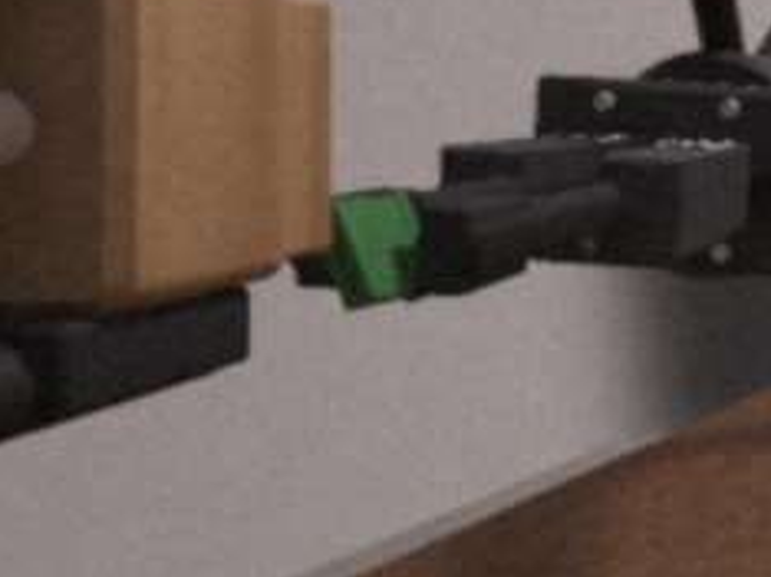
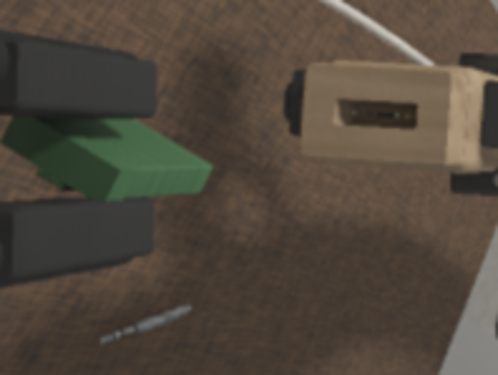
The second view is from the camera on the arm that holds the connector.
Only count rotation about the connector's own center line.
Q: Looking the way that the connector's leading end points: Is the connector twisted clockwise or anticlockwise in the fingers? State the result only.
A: Clockwise
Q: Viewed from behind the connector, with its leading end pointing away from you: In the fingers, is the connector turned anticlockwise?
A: No
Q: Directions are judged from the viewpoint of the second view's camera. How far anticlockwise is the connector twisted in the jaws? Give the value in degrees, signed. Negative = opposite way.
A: -28
